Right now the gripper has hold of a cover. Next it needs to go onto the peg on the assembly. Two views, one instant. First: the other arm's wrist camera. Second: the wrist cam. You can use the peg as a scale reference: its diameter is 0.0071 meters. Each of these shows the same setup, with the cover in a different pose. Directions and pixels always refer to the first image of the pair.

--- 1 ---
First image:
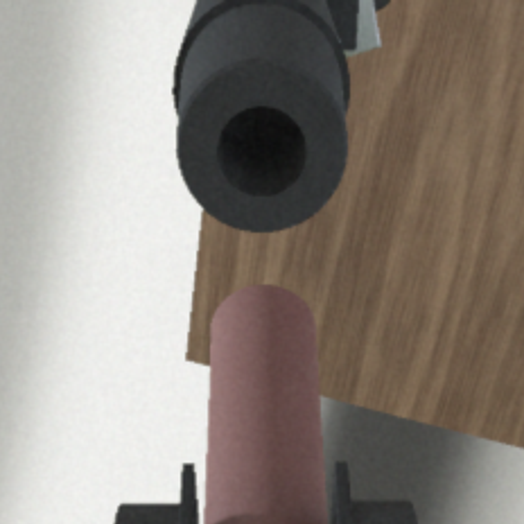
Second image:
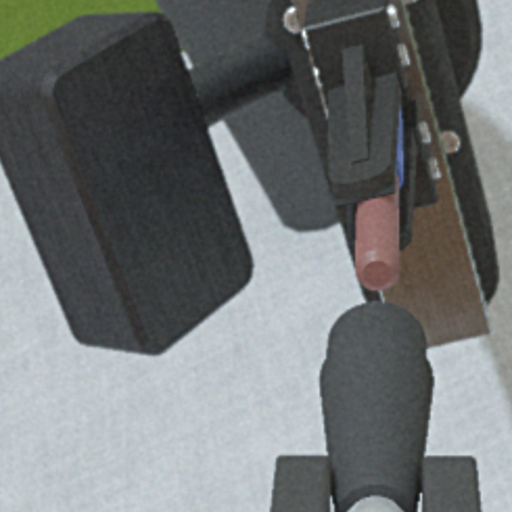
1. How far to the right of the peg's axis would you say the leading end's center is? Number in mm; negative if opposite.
0.0
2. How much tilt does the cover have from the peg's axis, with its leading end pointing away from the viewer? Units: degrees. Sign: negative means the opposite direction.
0
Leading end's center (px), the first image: (261, 153)

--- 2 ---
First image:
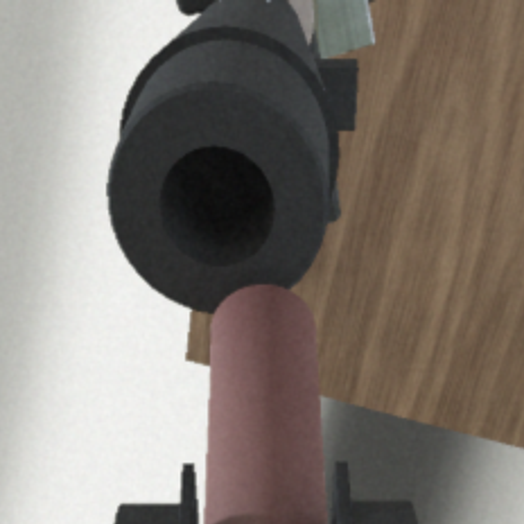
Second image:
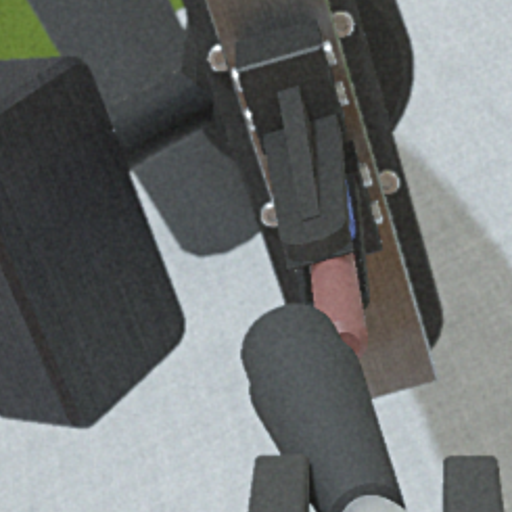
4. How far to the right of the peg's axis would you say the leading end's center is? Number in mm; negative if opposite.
-3.1
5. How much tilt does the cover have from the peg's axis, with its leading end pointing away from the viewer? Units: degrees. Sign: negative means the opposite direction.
-10
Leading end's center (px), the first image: (217, 208)

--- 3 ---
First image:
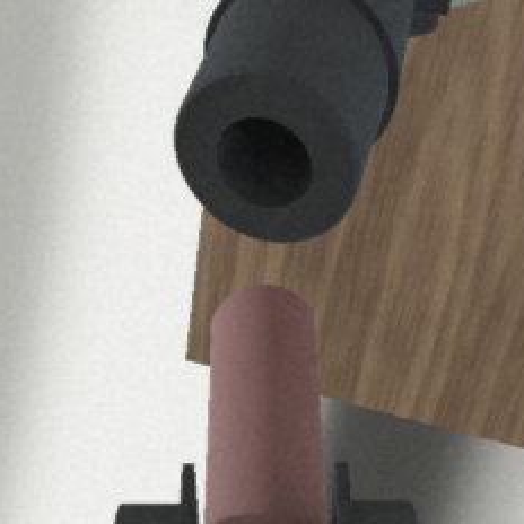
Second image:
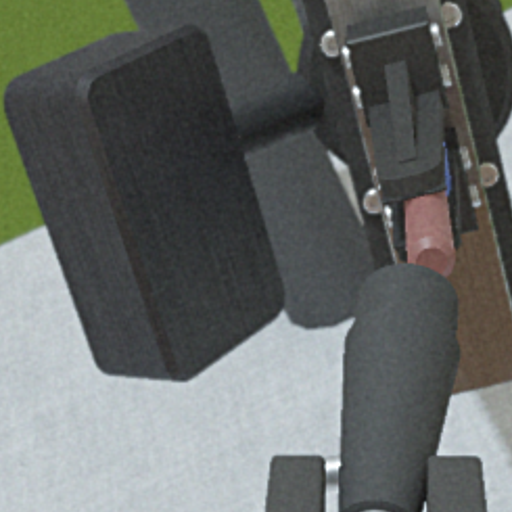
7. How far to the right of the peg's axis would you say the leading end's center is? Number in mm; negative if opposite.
0.2
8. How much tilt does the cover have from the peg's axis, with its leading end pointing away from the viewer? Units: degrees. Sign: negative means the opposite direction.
10
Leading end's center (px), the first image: (264, 164)

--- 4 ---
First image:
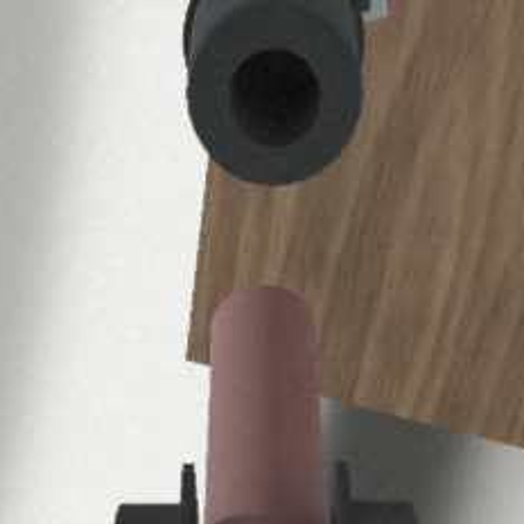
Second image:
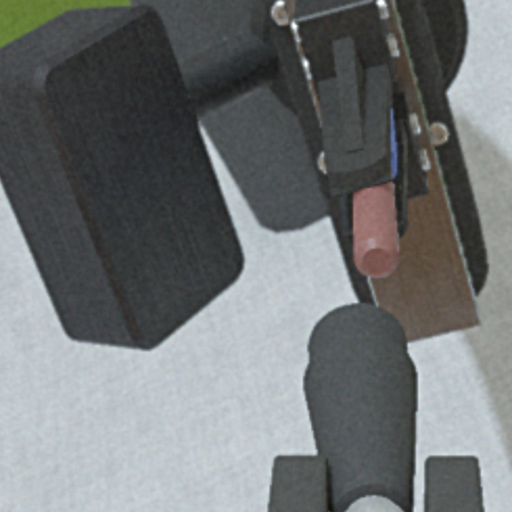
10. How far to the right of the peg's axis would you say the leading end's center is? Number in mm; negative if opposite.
1.1
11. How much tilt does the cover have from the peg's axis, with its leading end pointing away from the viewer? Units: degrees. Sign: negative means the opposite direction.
-2
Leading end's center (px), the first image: (274, 99)
